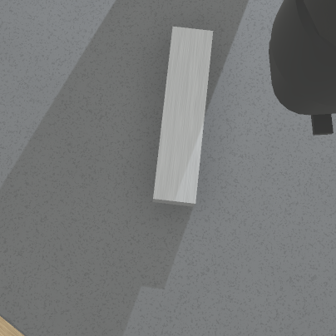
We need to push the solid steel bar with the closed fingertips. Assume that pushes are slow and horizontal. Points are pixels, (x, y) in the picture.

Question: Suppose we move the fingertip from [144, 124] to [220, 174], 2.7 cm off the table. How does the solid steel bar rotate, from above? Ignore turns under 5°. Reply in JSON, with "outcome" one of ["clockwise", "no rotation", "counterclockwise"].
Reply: {"outcome": "counterclockwise"}
